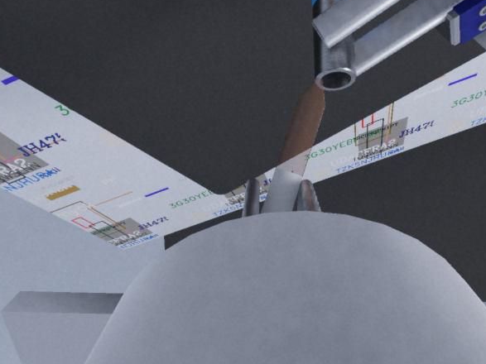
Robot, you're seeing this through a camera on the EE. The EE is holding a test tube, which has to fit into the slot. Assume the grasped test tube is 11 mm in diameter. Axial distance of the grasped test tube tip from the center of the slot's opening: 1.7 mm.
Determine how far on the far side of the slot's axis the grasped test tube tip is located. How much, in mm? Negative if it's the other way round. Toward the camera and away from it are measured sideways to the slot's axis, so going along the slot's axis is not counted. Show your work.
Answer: Leading end at (319, 79), slot at (335, 80)
Gap along the axis ≈ 1.7 mm
Pushed straight in, it lands at (319, 75)
Its miss has a component of 6.5 px toward the camera
Scale that way ≈ 1.36 px/mm
Offset = 6.5 / 1.36 = 4.8 mm
=> -4.8

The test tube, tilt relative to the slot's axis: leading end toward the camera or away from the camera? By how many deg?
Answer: 7° toward

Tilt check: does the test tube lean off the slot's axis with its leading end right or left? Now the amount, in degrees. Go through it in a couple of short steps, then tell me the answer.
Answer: Leading end at (319, 79)
50 mm back along its center line: (280, 198)
If it were straight, that would be at (323, 203)
The difference has a component of 44.3 px left
At about 2.7 px/mm, that's 44.3 / 2.7 = 16.4 mm
Its back end leans asin(16.4 / 50) = 19° that way, so its leading end points right
=> 19° right

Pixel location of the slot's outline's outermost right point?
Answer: (351, 78)

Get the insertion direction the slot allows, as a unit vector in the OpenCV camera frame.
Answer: [0.02, -0.96, 0.27]

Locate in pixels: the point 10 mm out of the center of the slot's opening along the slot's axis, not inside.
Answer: (336, 102)

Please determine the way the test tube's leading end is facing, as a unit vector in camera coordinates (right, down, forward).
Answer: [0.31, -0.95, 0.08]

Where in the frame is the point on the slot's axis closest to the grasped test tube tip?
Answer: (335, 84)

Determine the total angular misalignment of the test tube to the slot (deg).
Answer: 20
